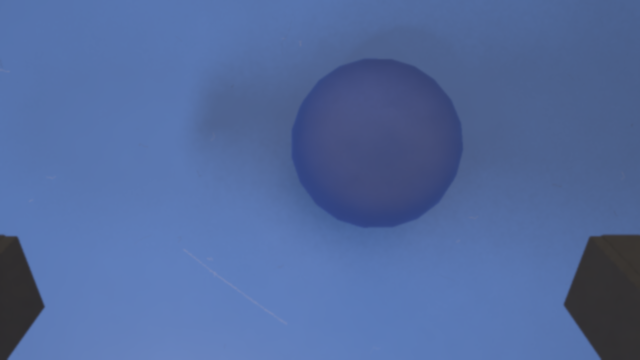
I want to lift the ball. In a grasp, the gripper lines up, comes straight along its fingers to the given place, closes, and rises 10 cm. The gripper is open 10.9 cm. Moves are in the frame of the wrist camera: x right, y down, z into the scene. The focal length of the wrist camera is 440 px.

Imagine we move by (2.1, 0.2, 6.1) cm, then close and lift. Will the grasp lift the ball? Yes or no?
No

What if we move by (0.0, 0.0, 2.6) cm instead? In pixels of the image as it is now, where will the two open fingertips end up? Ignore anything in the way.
(99, 250) and (516, 250)

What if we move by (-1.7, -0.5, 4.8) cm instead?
(78, 223) and (430, 224)

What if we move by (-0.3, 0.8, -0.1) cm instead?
(16, 311) and (563, 309)

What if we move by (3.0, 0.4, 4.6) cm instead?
(230, 252) and (585, 252)

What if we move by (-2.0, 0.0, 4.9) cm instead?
(72, 239) and (422, 239)
